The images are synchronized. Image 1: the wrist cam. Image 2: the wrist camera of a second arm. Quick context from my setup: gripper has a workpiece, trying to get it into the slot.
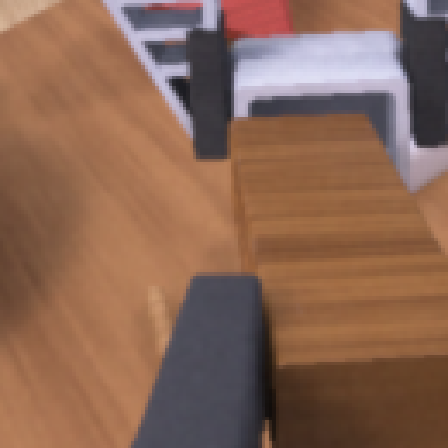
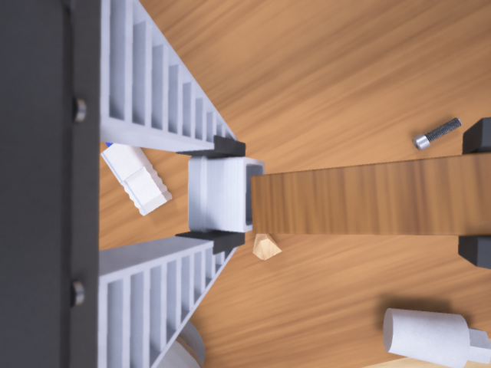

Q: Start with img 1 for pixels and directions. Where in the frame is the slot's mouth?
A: x=323, y=143
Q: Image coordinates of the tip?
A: x=299, y=159
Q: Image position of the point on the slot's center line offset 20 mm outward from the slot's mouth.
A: x=331, y=192
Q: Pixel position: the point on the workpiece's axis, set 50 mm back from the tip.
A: x=346, y=301
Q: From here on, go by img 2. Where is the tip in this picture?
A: x=259, y=204
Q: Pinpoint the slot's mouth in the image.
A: x=254, y=194
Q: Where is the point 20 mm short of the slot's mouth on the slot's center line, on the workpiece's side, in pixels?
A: x=307, y=195
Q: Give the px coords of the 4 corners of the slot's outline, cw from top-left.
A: x=245, y=162, x=263, y=165, x=262, y=221, x=245, y=226
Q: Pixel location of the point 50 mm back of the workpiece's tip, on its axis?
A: x=410, y=197
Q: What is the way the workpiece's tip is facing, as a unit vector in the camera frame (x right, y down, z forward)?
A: [-0.88, 0.07, 0.47]
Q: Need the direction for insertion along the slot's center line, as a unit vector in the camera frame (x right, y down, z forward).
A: [-0.89, 0.00, 0.45]
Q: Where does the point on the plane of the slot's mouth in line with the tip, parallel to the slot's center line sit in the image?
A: x=257, y=204
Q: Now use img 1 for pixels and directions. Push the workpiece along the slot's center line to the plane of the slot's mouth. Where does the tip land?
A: x=298, y=157
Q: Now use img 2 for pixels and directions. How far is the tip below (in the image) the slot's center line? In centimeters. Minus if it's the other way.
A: +0.38
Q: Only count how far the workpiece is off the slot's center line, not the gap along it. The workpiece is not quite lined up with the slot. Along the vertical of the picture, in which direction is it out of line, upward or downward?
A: Downward
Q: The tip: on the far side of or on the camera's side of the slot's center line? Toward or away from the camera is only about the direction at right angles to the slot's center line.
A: Far side
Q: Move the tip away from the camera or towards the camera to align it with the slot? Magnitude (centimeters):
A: Towards, 0.23 cm
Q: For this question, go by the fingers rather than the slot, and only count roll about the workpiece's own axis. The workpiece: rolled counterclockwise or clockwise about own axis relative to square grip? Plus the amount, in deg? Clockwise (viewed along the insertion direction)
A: 0°
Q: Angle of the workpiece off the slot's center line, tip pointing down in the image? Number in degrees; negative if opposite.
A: +4
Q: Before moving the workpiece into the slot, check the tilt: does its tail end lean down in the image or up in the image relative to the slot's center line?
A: Up
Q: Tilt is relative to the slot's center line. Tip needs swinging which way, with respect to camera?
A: Toward the camera.
